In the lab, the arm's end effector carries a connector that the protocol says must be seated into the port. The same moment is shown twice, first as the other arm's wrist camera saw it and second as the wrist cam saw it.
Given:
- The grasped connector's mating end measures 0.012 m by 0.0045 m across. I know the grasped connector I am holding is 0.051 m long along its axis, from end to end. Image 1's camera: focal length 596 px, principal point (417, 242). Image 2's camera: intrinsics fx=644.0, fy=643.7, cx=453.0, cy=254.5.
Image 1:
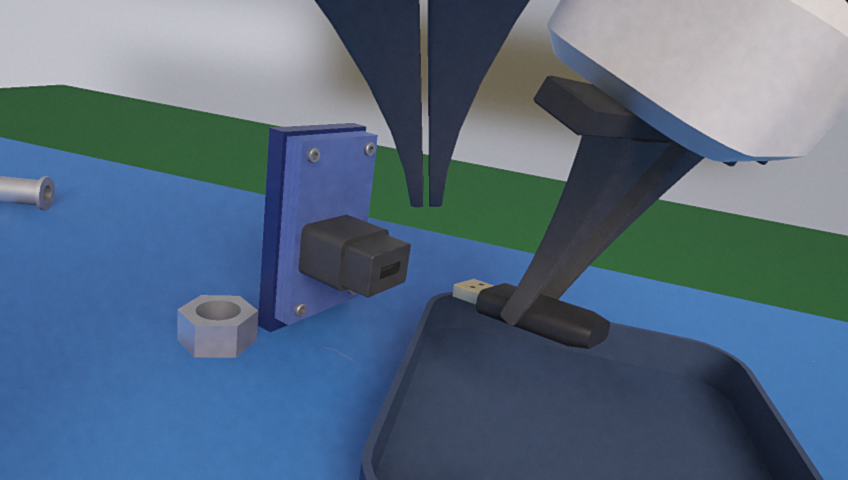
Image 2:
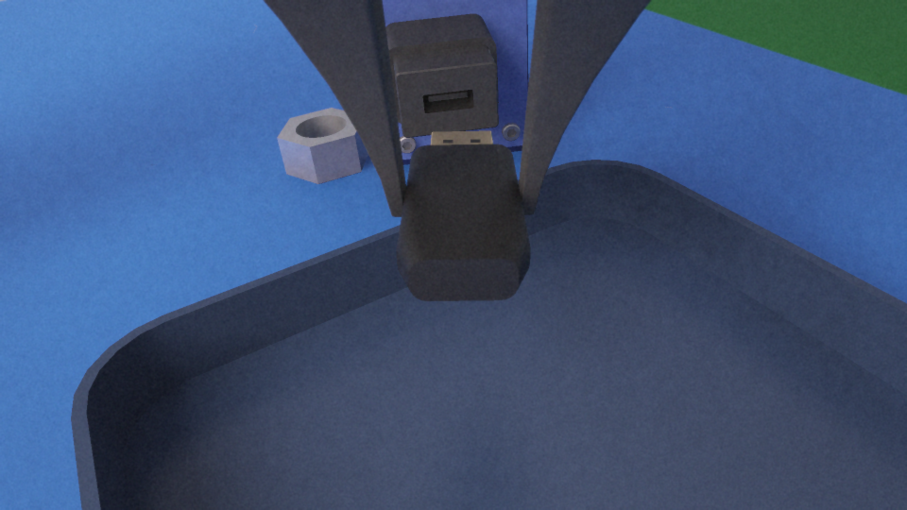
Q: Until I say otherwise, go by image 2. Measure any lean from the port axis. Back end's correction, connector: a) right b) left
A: a
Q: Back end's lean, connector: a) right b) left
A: b
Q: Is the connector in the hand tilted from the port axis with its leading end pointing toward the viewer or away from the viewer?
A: Away
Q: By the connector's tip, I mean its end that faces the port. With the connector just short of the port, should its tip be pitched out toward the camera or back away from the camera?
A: Out toward the camera
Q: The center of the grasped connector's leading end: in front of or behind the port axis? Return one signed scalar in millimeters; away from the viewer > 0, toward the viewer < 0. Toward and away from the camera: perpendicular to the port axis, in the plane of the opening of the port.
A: -4.8
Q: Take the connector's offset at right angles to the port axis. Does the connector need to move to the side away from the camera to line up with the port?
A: Yes
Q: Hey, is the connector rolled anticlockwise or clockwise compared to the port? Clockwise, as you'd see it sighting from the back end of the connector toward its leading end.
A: Clockwise
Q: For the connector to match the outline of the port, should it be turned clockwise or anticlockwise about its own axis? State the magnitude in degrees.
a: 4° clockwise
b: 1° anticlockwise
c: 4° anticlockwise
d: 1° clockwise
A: c
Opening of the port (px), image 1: (390, 270)
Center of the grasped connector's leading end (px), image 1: (463, 287)
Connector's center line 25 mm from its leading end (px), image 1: (524, 308)
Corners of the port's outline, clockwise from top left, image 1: (380, 268), (400, 260), (399, 272), (379, 279)
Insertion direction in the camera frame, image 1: [-0.81, -0.30, 0.51]
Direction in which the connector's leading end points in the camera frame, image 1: [-0.75, -0.23, 0.62]
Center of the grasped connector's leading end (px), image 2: (461, 141)
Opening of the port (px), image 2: (448, 101)
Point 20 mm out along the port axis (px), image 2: (457, 137)
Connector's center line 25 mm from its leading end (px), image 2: (462, 195)
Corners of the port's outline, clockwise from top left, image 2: (422, 95), (472, 89), (474, 107), (424, 113)
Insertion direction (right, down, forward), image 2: [-0.11, -0.58, 0.80]
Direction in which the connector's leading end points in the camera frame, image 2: [0.01, -0.51, 0.86]
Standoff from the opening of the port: 32.2 mm
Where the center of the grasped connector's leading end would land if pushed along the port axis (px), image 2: (446, 82)
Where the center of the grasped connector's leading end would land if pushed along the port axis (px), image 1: (391, 258)
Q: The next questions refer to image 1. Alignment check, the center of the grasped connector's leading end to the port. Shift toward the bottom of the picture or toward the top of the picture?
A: Down
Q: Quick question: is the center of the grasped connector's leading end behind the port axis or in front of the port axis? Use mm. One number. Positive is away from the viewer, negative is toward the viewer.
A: -2.3
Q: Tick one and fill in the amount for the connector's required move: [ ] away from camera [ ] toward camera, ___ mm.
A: Away from camera, 2.3 mm
